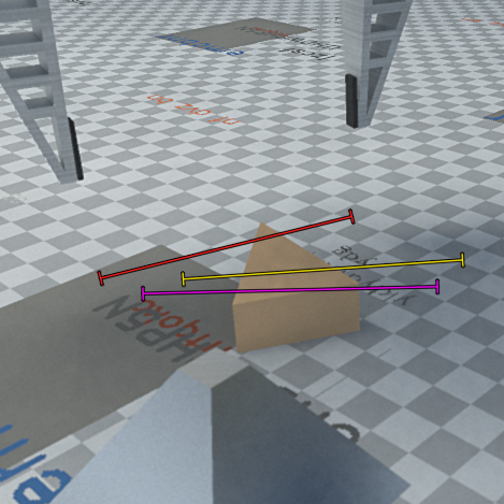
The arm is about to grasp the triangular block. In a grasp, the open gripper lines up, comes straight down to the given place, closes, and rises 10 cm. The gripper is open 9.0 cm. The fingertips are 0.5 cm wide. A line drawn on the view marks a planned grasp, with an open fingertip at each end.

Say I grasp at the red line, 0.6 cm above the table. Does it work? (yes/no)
no
